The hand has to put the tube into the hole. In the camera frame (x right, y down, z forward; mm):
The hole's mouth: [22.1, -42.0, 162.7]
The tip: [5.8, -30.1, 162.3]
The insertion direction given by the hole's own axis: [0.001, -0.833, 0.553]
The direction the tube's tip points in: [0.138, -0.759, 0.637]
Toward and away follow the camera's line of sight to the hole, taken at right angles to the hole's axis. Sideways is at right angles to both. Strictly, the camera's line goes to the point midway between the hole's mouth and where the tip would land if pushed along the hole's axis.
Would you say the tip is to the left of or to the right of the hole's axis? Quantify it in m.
0.0169 m left
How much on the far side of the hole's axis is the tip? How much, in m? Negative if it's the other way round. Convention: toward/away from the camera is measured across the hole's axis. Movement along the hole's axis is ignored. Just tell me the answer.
+0.0043
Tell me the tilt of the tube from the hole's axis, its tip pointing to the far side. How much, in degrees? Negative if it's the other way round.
+7
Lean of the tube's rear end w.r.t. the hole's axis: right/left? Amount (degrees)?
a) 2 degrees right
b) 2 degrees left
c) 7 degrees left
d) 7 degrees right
c
